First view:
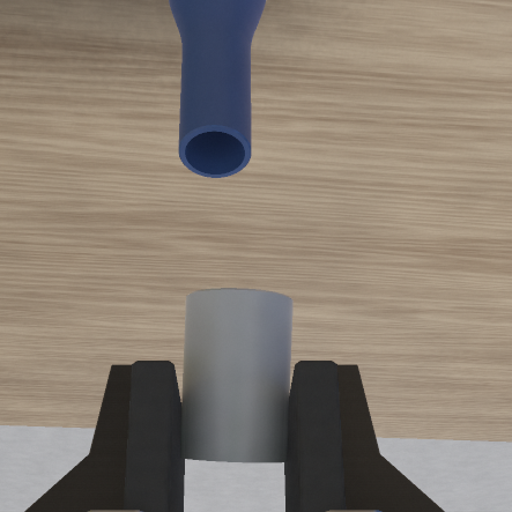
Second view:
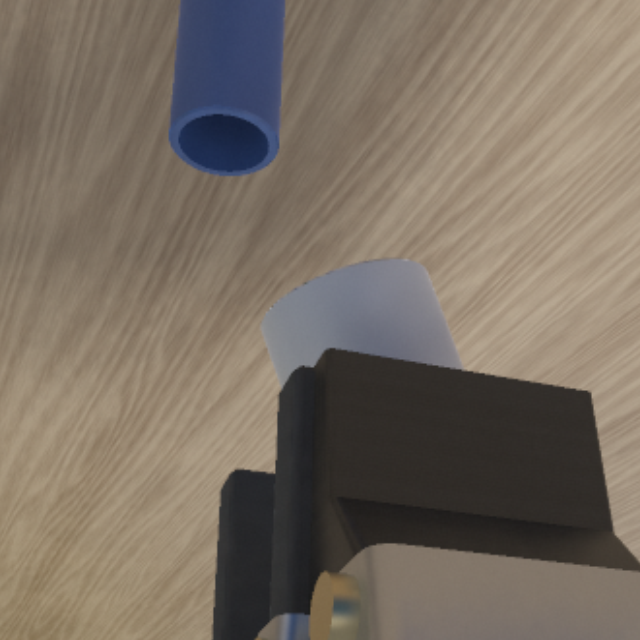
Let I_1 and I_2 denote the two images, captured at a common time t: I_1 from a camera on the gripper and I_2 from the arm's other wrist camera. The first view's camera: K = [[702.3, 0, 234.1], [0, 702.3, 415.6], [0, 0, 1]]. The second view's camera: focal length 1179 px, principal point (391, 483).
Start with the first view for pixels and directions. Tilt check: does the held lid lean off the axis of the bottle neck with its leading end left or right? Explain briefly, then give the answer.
Leading end at (239, 298)
20 mm back along its center line: (234, 435)
If it were straight, that would be at (240, 426)
The difference has a component of 5.0 px left
At about 7.16 px/mm, that's 5.0 / 7.16 = 0.7 mm
Its tail end leans asin(0.7 / 20) = 2° that way, so its leading end points right
So: Right
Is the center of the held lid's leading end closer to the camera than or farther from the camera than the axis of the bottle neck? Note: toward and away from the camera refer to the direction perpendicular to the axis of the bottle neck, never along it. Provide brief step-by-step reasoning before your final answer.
The first view: leading end at (239, 298), bottle neck at (215, 153)
The second view: leading end at (344, 300), bottle neck at (224, 144)
Let g be the gap along the axis, d the offset away from the first view's camera, and s the offset to the right in the first view
s ≈ 3.6 mm
In the first view it looks 19.5 mm out along the axis: 0.74 g + 0.67 d - 0.02 s = 19.5
In the second view it looks 11.3 mm across the axis (right is positive): 0.98 d + 0.18 s = 11.3
Solving: g = 16.6 mm, d = 10.9 mm
So: Farther
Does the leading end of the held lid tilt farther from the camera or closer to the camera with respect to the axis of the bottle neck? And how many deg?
Closer, 21°
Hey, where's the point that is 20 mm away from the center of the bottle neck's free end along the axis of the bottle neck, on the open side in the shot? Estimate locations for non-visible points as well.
(213, 276)
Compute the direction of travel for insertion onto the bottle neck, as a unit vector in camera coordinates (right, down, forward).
[0.00, -0.93, 0.37]
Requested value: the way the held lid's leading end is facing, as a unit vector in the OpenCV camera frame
[0.04, -1.00, 0.01]
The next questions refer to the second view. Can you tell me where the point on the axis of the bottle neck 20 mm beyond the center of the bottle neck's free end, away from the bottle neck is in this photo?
(211, 331)
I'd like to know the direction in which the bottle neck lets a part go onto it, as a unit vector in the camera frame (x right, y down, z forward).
[0.00, -0.93, 0.37]
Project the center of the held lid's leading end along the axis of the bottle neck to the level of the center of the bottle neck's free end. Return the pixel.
(346, 146)
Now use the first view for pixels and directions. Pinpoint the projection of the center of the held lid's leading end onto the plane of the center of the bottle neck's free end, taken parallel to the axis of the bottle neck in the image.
(239, 204)
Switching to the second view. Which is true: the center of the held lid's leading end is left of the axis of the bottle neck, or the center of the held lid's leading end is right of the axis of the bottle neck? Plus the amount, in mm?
Right, 11.4 mm
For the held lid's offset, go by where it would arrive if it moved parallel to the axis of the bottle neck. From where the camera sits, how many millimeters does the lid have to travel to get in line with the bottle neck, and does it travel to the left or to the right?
11.4 mm, to the left
